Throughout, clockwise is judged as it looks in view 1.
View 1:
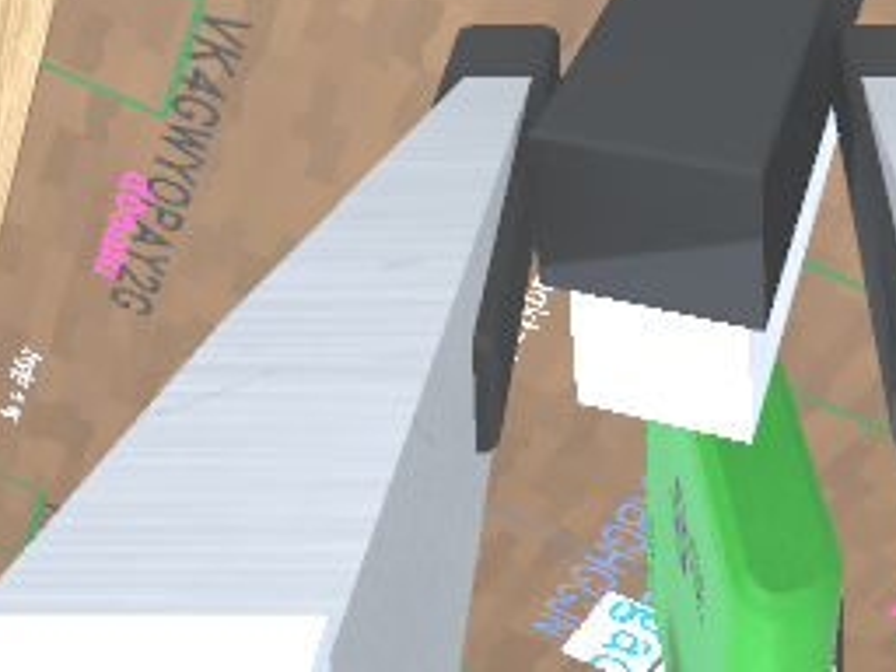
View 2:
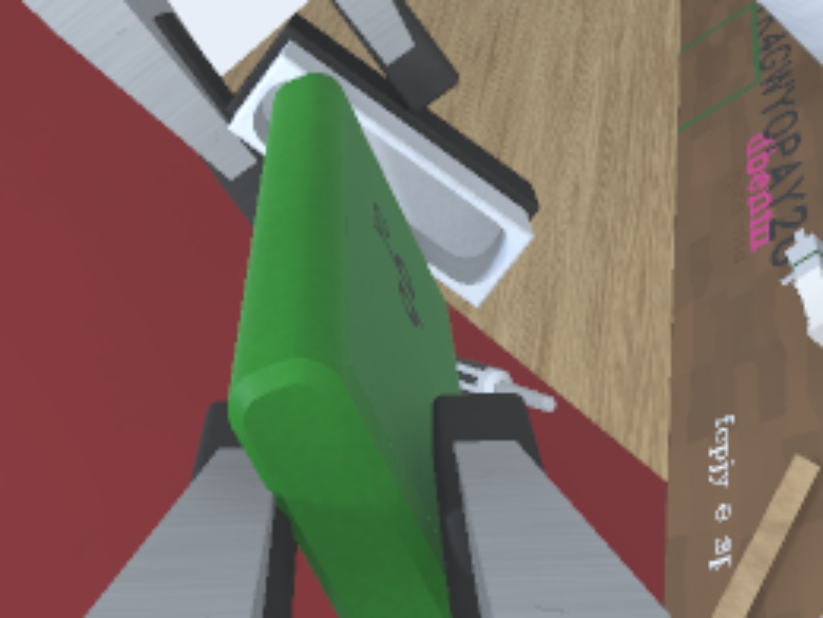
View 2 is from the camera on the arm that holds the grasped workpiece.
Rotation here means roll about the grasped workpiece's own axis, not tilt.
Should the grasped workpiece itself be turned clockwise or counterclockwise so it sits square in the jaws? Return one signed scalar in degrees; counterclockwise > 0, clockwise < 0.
22.8
